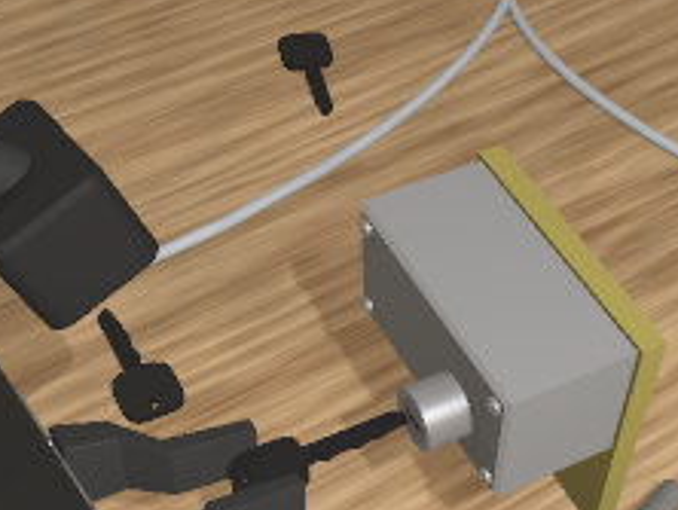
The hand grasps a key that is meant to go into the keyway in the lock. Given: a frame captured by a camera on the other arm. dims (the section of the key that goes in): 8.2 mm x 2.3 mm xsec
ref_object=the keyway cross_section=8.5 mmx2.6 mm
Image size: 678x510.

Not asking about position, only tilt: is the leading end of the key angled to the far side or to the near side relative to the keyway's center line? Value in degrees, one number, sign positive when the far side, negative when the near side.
-17
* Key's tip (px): (406, 417)
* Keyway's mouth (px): (412, 420)
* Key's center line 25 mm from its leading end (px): (326, 449)
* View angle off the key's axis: 89°
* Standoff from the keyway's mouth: 0.6 mm
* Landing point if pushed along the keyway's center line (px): (408, 416)
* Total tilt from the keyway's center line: 17°
